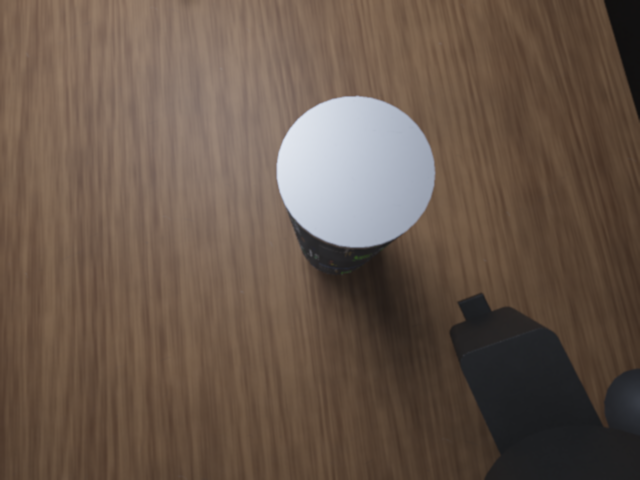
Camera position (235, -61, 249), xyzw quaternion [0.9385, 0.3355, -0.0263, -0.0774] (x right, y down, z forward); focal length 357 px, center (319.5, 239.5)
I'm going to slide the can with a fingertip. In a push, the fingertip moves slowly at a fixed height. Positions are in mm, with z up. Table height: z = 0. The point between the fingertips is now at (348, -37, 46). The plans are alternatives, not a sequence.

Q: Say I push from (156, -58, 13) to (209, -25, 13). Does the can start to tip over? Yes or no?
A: No

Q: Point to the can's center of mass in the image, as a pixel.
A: (342, 215)

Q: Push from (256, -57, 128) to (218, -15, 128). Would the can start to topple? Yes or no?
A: Yes
